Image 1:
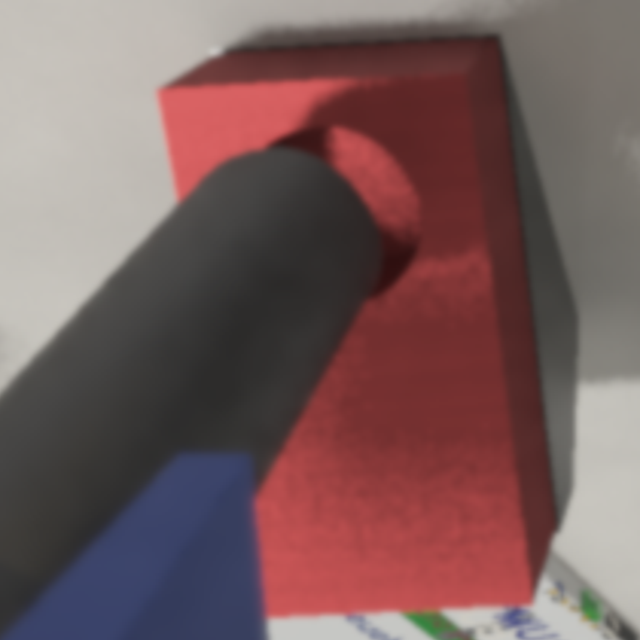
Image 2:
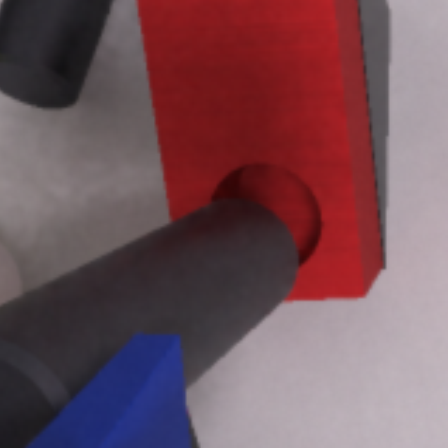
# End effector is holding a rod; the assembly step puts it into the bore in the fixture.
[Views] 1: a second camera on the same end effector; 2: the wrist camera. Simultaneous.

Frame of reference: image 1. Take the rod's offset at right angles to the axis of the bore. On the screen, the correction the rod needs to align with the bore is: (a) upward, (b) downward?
(b) downward
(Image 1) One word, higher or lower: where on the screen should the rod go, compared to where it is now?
lower
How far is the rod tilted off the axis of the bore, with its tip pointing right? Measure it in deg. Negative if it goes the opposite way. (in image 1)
-1
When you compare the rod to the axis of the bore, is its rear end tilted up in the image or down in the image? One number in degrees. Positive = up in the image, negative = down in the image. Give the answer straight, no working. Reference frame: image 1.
-3
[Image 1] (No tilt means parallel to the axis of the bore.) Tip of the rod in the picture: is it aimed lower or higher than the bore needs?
higher
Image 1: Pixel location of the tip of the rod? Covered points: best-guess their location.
(285, 239)
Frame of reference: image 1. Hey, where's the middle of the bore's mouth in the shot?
(329, 218)
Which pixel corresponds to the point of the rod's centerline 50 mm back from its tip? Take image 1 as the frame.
(168, 400)
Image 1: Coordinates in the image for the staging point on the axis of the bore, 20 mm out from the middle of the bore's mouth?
(290, 260)
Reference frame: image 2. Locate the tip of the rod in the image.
(240, 257)
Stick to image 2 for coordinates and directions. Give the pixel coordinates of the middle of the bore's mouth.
(265, 220)
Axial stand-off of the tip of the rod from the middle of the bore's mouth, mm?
21.0 mm
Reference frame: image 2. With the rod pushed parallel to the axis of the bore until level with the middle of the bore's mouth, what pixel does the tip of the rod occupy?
(266, 233)
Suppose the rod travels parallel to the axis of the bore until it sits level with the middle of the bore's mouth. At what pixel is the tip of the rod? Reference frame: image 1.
(326, 197)
